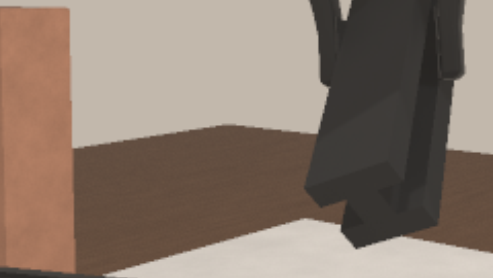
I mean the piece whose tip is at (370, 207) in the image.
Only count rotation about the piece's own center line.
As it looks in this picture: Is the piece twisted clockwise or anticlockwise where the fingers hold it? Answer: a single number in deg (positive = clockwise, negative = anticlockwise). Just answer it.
-19
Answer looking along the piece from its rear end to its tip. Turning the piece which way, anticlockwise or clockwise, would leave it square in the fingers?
Anticlockwise
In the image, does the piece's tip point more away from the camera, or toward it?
Toward
